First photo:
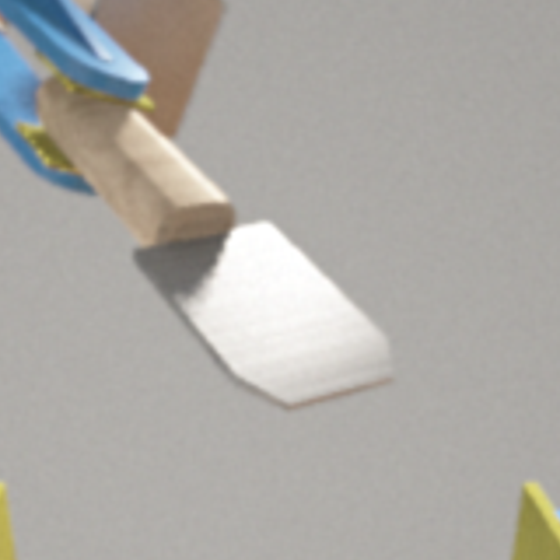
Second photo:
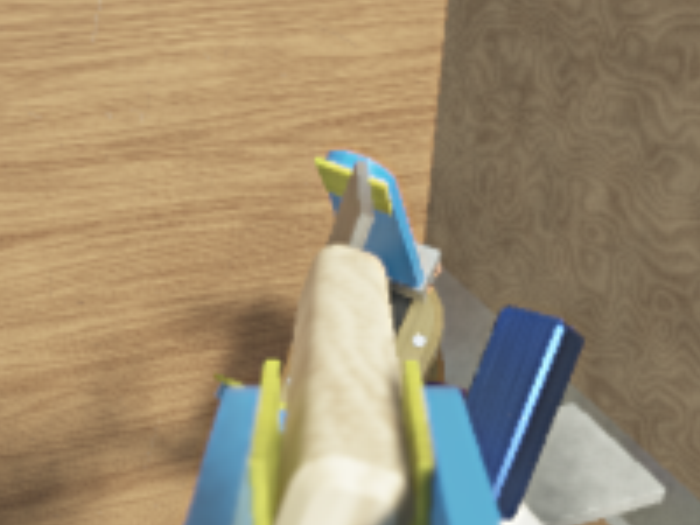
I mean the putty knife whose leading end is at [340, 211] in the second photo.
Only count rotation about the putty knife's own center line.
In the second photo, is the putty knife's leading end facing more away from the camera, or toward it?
away
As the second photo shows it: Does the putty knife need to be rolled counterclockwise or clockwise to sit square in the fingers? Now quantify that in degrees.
19° counterclockwise
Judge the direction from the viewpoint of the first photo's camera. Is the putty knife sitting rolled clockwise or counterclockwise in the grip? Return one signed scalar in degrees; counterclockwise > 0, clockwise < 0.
+19
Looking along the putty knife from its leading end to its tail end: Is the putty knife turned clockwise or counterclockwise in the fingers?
counterclockwise
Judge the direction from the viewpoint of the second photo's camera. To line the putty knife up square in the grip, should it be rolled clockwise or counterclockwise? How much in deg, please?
19° counterclockwise
